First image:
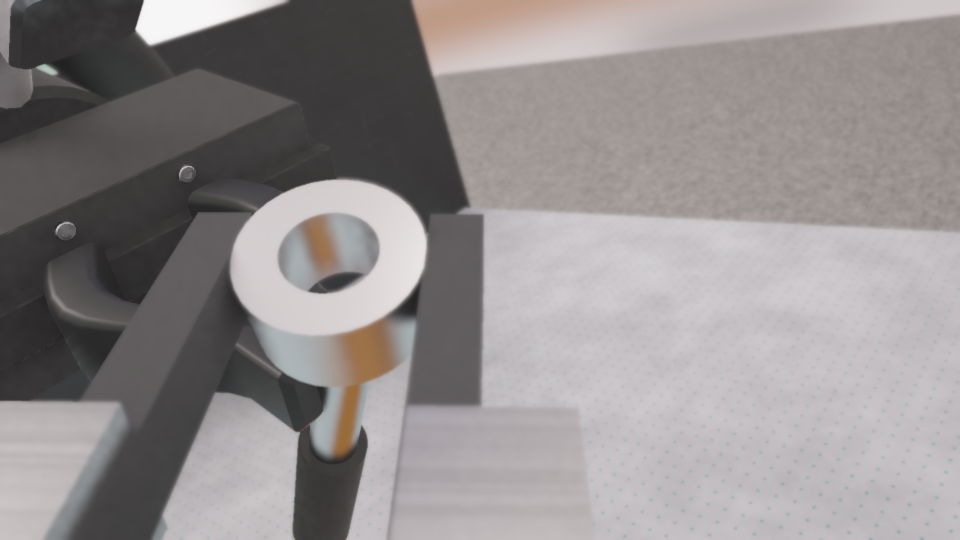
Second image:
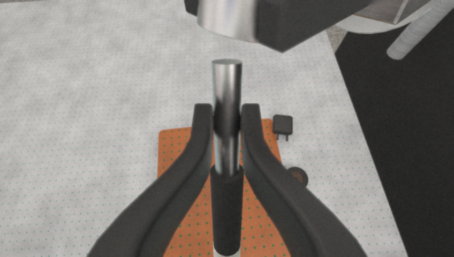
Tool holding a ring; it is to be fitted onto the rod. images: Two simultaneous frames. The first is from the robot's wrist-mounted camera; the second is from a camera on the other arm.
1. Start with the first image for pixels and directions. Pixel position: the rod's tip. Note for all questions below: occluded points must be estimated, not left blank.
[350, 321]
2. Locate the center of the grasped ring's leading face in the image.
[344, 309]
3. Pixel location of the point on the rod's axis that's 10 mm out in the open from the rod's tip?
[354, 289]
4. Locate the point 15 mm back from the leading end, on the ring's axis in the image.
[330, 257]
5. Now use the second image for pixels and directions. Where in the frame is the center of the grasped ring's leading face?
[239, 31]
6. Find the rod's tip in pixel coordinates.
[227, 61]
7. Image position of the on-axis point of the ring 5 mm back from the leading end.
[242, 15]
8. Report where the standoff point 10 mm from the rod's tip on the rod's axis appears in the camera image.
[227, 32]
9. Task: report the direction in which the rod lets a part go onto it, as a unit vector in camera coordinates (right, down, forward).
[0.00, 0.88, 0.47]
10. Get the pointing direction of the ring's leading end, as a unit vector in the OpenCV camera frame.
[-0.19, 0.80, 0.56]
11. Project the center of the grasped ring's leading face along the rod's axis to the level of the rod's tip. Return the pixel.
[238, 60]
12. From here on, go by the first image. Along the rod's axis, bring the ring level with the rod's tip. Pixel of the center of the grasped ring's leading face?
[340, 341]
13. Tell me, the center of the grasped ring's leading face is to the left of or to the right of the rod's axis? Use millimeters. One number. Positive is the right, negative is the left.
-1.3
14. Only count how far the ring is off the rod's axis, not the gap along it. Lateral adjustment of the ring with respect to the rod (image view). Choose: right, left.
Right
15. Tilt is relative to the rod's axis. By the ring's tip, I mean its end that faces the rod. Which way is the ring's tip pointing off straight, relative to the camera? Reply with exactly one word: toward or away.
away
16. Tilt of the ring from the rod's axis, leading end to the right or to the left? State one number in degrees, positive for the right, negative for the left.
12
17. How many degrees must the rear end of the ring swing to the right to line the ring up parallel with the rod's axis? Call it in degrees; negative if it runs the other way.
12
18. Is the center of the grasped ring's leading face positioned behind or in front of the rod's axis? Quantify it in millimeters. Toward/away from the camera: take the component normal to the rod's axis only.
in front, 4.7 mm
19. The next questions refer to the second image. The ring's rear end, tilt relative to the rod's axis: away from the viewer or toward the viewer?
toward
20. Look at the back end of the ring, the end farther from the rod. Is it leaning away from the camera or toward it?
Toward it
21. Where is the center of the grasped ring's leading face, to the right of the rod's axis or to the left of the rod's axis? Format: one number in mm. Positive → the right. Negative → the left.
4.3
